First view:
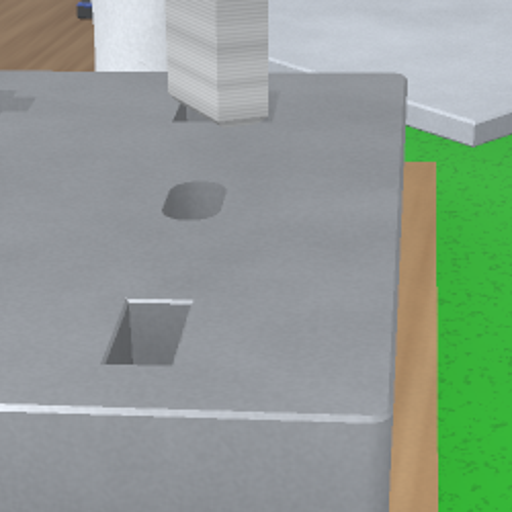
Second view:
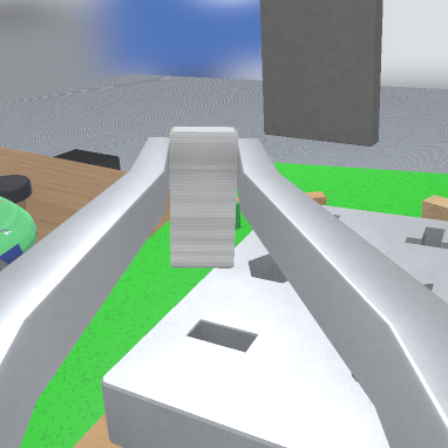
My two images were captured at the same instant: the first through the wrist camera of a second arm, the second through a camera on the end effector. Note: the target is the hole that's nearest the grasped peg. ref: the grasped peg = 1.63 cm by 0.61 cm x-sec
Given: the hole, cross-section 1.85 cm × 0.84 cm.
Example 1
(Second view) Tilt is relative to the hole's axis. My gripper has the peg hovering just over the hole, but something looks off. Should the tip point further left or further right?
Further right.
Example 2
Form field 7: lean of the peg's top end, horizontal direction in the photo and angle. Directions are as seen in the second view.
Right, 4°
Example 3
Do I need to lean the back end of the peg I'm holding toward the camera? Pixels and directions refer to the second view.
No.
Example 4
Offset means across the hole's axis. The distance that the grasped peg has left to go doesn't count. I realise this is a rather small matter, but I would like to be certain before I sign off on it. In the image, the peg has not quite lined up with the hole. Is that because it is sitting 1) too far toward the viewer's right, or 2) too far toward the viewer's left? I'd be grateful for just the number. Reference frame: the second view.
2
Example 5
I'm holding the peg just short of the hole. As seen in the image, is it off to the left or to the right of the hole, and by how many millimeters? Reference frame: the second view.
To the left, 4 mm
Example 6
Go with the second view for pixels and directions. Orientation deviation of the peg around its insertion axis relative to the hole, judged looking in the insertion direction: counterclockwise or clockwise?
counterclockwise
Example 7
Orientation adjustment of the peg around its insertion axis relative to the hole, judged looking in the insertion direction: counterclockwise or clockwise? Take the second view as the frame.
clockwise
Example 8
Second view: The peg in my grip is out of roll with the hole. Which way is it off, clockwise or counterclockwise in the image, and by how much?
Counterclockwise, by 29°.
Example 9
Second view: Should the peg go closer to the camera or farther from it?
Farther
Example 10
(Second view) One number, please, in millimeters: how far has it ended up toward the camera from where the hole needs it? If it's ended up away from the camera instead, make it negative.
+9 mm
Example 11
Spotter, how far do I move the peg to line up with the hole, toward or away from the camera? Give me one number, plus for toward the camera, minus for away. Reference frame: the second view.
-9 mm
